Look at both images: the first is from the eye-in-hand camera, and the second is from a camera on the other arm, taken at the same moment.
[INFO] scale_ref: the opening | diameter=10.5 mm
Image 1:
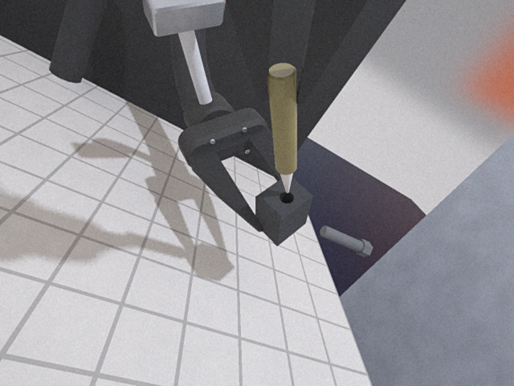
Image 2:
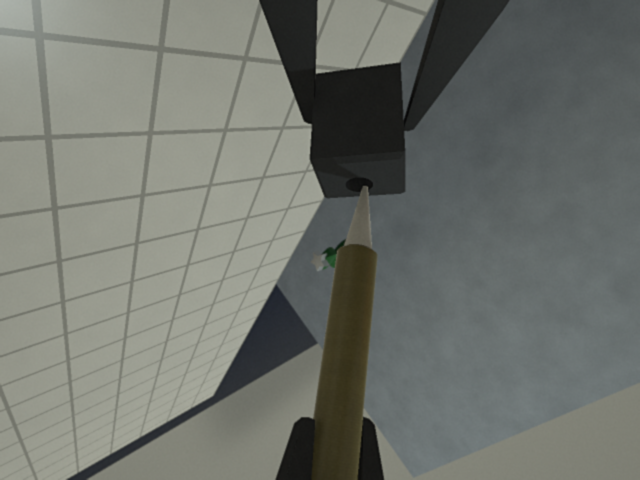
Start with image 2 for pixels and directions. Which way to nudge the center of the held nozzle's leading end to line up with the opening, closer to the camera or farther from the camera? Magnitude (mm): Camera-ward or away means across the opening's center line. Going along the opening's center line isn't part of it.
Farther, 2.4 mm

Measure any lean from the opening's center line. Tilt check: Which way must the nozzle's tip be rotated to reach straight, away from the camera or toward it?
The tip must be rotated 4° toward the camera.

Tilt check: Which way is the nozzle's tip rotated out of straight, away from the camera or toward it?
The tip is rotated 4° away from the camera.

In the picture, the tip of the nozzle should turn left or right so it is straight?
left

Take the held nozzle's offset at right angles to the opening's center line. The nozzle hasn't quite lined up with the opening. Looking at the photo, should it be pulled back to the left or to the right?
It should be pulled back to the left.

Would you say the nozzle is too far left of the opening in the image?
No
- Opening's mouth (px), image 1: (286, 197)
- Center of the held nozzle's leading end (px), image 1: (287, 191)
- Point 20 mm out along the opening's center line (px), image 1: (289, 180)
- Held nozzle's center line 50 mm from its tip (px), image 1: (284, 140)
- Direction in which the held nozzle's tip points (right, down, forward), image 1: [0.11, 0.59, 0.80]
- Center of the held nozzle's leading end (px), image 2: (365, 187)
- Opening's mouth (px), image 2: (359, 184)
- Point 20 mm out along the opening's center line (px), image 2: (358, 233)
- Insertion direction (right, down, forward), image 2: [0.05, -0.92, 0.39]
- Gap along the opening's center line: 2.6 mm
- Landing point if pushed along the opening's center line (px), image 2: (365, 181)
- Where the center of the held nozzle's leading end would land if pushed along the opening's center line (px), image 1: (287, 193)

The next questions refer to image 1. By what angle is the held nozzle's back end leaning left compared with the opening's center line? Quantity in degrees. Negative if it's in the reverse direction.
7

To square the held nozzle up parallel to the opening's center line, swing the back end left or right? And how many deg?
Right, 7 deg
